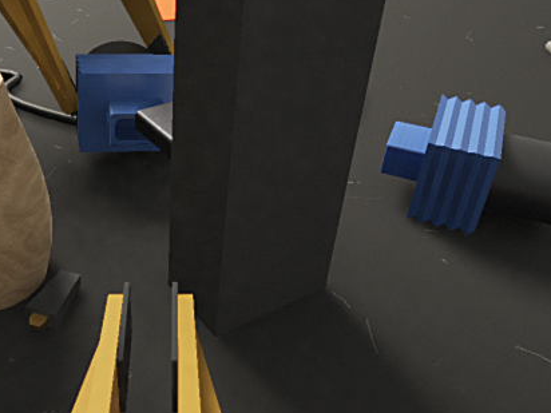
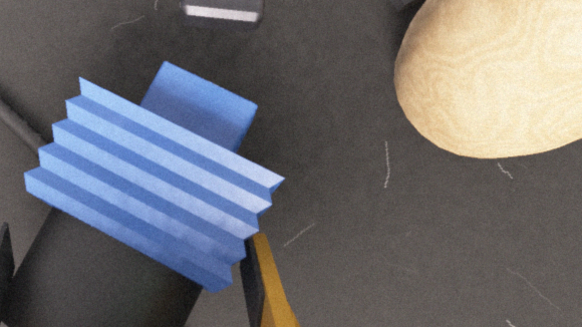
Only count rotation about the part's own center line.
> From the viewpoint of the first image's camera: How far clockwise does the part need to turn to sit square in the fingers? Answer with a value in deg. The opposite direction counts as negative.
-4
